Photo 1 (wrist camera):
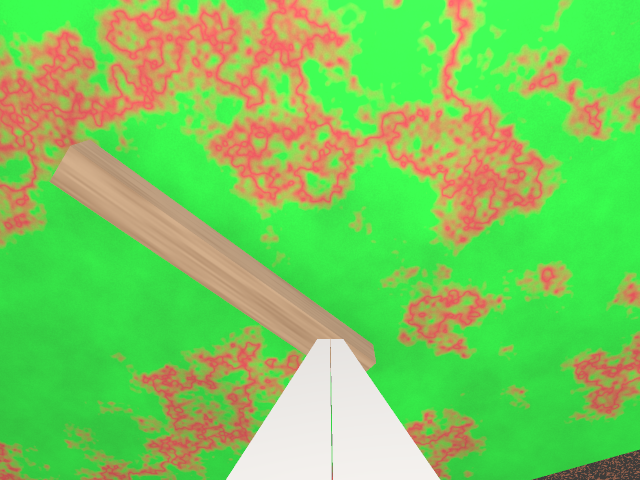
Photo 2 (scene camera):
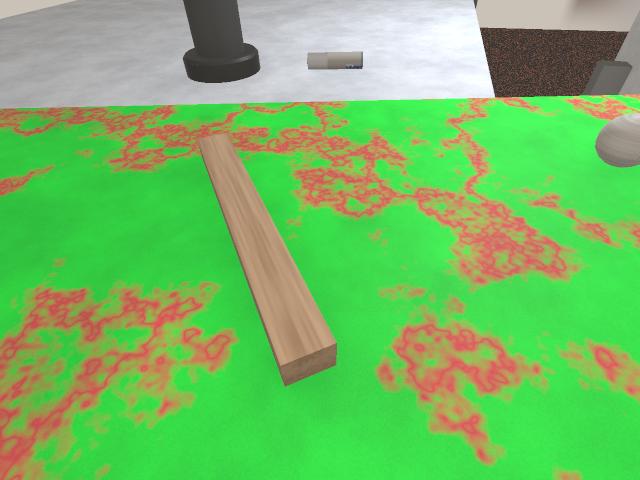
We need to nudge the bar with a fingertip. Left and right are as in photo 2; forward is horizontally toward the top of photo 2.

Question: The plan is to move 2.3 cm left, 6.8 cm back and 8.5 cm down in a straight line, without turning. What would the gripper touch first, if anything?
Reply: Nothing
